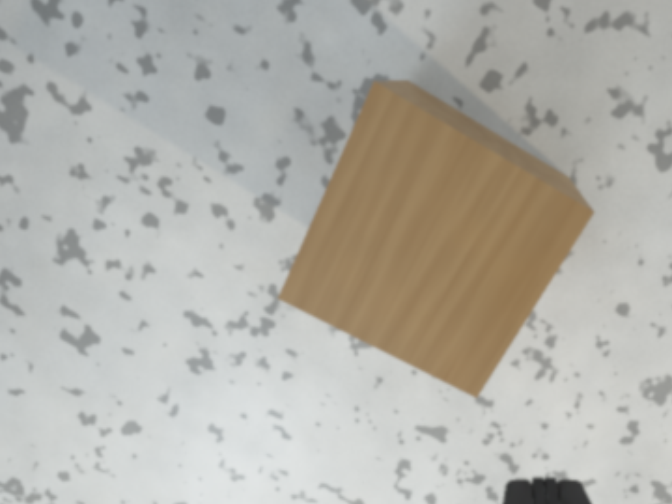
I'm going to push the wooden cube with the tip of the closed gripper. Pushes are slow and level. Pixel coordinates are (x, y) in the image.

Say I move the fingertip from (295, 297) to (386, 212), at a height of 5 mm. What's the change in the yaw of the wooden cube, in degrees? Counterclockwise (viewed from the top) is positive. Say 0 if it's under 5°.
-30
